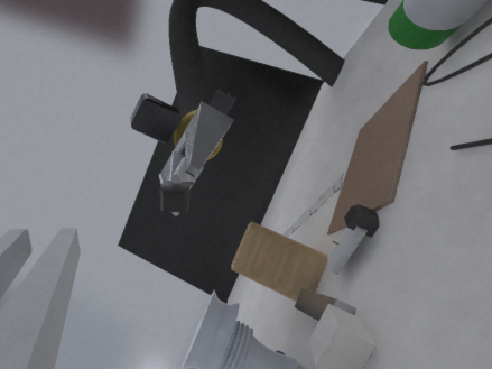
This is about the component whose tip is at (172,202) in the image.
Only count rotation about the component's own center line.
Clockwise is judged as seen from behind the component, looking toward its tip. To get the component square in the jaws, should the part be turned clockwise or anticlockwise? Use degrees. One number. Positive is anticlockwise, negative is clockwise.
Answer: +30
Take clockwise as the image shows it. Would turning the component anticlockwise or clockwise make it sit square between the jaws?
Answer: Clockwise
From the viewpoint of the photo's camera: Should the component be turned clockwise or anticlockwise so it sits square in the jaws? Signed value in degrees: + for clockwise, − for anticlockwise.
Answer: +30
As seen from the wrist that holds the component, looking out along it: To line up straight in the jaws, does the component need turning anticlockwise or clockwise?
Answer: Anticlockwise
